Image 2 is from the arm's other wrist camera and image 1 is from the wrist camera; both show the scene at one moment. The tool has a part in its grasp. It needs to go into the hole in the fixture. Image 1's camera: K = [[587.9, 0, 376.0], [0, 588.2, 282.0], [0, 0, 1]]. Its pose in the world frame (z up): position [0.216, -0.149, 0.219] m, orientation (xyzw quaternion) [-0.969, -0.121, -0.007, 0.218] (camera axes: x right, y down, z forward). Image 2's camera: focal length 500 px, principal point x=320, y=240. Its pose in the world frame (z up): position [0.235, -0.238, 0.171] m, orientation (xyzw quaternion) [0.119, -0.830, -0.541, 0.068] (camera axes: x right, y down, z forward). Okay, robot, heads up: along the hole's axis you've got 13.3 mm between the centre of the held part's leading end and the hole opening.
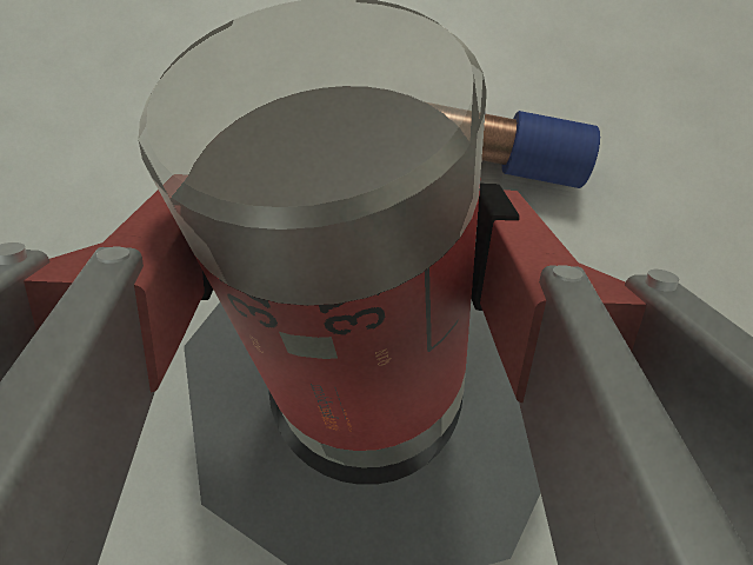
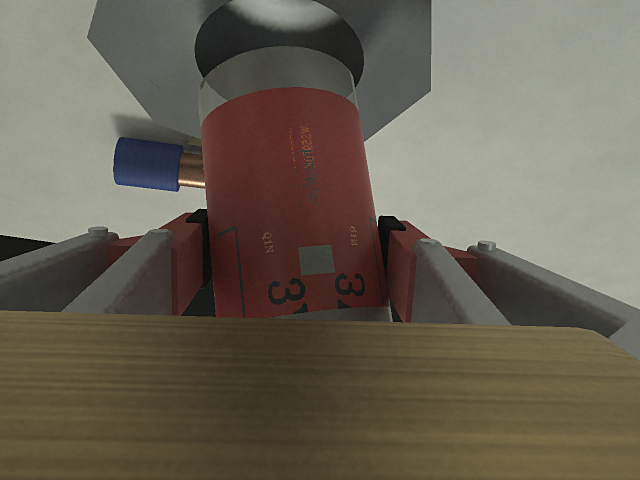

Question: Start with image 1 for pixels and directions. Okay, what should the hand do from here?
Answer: Swing the part's rear end 11° to the right and 9° toward the viewer, pivoting on its leading end. Then slide it straight in.
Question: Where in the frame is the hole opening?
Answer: x=367, y=382
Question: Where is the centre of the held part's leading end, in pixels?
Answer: x=371, y=377
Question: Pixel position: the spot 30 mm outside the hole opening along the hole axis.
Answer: x=372, y=352
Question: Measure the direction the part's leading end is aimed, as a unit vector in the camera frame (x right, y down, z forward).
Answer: [0.09, 0.58, 0.81]
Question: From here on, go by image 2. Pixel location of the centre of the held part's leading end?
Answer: x=276, y=90
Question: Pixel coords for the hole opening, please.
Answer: x=280, y=64
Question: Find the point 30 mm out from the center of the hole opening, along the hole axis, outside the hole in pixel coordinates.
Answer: x=275, y=133
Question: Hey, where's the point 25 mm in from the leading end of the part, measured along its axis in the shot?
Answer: x=284, y=157
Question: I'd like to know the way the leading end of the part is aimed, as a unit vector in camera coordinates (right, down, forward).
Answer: [-0.13, -0.97, 0.22]
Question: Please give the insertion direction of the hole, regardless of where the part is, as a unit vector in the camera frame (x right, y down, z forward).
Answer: [0.02, -0.91, 0.41]
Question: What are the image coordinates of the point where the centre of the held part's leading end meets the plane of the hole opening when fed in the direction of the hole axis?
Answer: x=278, y=60
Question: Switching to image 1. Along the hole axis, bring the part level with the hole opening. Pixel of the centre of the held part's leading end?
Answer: x=368, y=389
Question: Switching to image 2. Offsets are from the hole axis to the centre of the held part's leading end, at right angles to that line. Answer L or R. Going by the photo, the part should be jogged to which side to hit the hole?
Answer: R
